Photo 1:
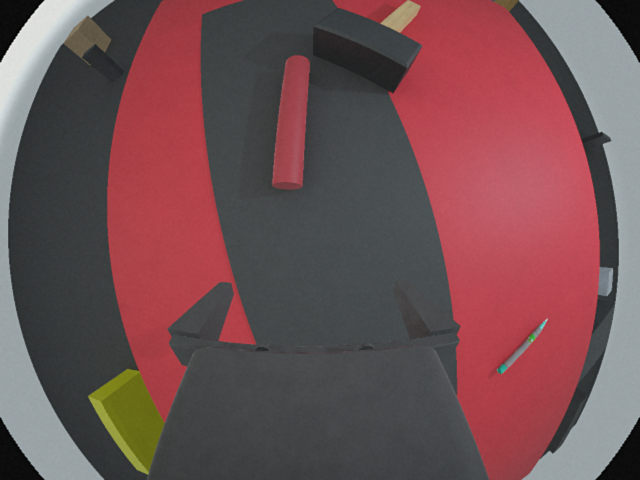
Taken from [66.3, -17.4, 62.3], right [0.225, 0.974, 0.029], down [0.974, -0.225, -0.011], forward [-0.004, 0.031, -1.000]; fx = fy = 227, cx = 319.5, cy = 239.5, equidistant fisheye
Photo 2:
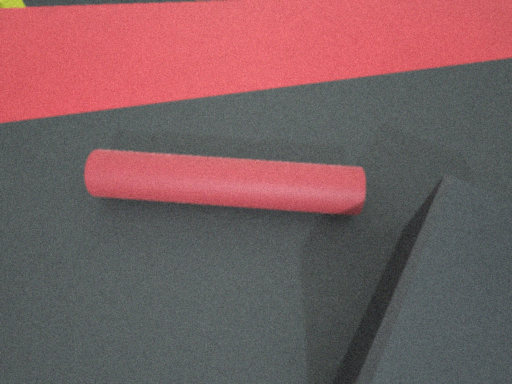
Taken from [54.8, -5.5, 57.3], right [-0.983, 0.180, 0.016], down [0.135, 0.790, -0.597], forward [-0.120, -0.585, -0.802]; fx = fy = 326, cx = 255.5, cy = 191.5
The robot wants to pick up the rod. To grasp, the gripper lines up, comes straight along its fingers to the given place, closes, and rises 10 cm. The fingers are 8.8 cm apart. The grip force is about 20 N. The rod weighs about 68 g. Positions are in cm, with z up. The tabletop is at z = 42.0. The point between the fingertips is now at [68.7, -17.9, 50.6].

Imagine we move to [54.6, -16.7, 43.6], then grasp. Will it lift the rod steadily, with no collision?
Yes.
